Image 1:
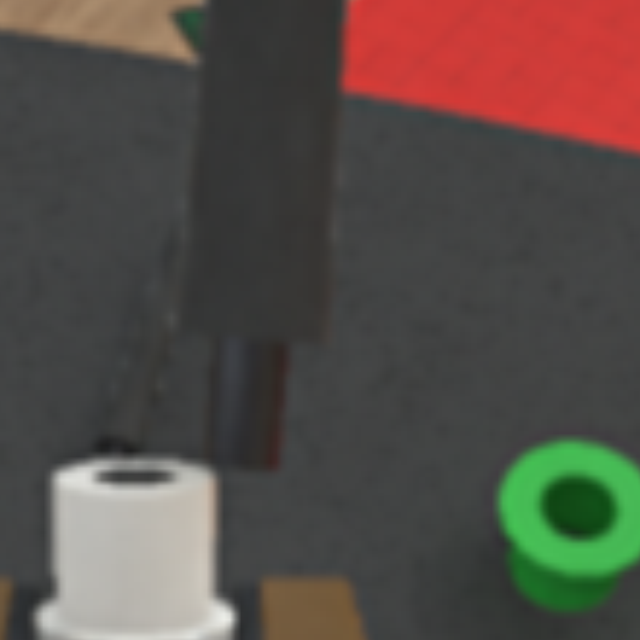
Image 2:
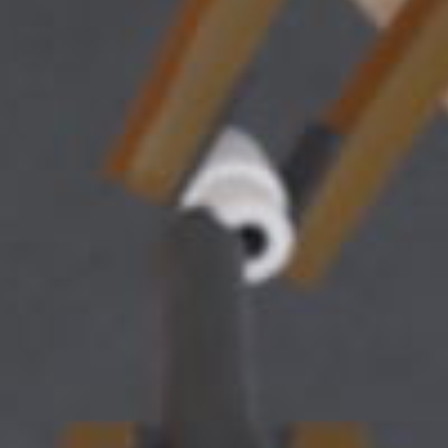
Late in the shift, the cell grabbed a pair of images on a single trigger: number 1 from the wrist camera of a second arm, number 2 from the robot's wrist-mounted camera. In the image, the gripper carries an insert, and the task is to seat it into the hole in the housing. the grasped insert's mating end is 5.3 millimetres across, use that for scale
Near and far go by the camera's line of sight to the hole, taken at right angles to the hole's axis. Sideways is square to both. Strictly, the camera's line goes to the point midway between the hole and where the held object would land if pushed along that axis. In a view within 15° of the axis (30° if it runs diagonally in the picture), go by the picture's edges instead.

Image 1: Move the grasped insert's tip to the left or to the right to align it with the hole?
Left
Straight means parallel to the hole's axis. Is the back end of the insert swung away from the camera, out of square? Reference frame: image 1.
Yes
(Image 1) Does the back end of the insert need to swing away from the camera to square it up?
No
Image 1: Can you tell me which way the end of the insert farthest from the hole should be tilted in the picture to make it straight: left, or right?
Left
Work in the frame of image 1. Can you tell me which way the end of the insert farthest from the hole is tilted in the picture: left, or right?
Right
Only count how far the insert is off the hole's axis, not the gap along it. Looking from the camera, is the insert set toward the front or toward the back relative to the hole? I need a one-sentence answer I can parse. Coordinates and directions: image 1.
It is set toward the back.
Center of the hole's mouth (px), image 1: (134, 476)
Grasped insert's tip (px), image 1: (241, 467)
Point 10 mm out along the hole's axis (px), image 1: (133, 335)
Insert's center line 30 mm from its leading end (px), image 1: (273, 44)
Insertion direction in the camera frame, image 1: [0.00, 0.96, 0.29]
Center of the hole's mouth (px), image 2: (248, 242)
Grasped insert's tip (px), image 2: (197, 221)
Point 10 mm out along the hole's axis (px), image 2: (263, 275)
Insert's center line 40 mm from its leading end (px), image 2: (205, 399)
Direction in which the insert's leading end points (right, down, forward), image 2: [-0.06, -0.61, 0.79]
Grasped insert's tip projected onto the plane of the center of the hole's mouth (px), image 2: (196, 220)
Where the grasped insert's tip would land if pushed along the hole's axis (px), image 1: (240, 474)
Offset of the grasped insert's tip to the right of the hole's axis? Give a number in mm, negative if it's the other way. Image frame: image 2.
-4.8
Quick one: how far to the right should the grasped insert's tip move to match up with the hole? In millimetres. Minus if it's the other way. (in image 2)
4.8
